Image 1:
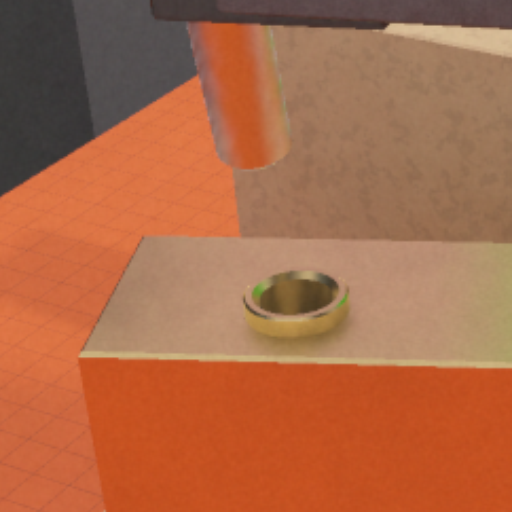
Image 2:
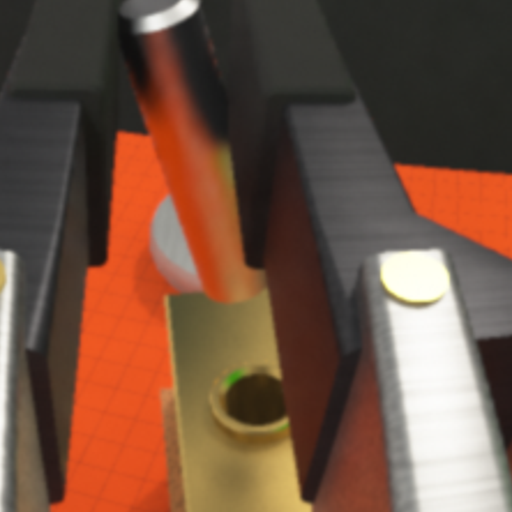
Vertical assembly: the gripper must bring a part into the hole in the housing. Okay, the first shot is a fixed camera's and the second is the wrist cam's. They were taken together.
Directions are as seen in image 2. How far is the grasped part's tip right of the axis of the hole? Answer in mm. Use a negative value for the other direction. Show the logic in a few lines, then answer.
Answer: Tip at (239, 282), hole at (258, 395)
Gap along the axis ≈ 26.3 mm
Pushed straight in, it lands at (240, 383)
Its miss has a component of 18.2 px left
Scale that way ≈ 5.6 px/mm
Offset = 18.2 / 5.6 = 3.2 mm
Answer: -3.2
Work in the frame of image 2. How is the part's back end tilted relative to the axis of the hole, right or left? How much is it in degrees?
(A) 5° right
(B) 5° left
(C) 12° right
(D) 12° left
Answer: D
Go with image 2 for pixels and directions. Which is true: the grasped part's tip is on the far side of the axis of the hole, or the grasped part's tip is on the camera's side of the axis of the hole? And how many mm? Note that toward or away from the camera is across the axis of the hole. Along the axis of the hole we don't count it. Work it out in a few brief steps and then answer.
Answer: Image 2: tip at (239, 282), hole at (258, 395)
Image 1: tip at (255, 152), hole at (295, 292)
Let g be the gap along the axis, d the offset away from image 2's camera, and s the offset to the right in image 2
s ≈ -3.2 mm
In image 2 it looks 18.2 mm out along the axis: 0.61 g + 0.79 d + 0.01 s = 18.2
In image 1 it looks 21.8 mm out along the axis: 0.87 g + 0.19 d + 0.47 s = 21.8
Solving: g = 26.2 mm, d = 2.9 mm
Answer: Far side, 2.9 mm
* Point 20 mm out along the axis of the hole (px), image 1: (284, 181)
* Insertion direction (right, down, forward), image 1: [0.02, 0.85, 0.53]
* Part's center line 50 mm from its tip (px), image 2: (153, 3)
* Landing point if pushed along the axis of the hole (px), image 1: (271, 300)
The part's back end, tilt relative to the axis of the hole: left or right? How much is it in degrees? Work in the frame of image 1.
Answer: Left, 5°
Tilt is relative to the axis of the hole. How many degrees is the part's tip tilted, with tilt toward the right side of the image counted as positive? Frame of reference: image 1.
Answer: 5°
